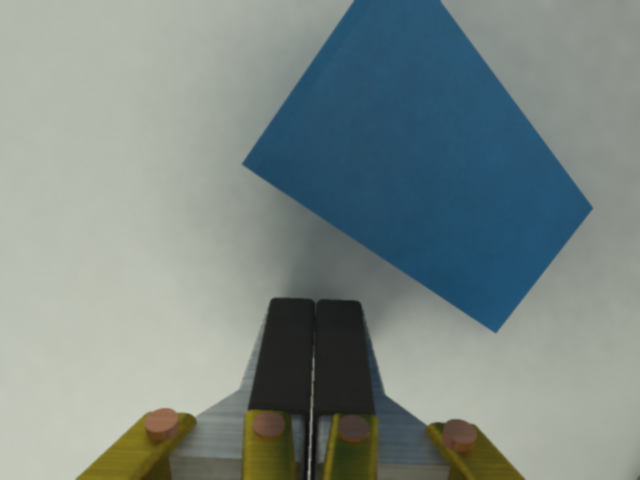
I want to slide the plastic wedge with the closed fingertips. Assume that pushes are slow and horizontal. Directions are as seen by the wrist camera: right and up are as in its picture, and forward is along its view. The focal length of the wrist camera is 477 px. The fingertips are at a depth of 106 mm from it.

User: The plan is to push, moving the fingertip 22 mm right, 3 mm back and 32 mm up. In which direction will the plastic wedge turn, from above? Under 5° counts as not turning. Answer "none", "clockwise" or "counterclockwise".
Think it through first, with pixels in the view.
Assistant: The push goes from (314, 336) to (414, 193).
In the view, it goes mostly up.
The center of mass is at (409, 163). Projected to the push's height, it's at (402, 165).
The push's line passes right of the center of mass.
Pushing up, right of the center of mass, turns it counterclockwise.
Answer: counterclockwise
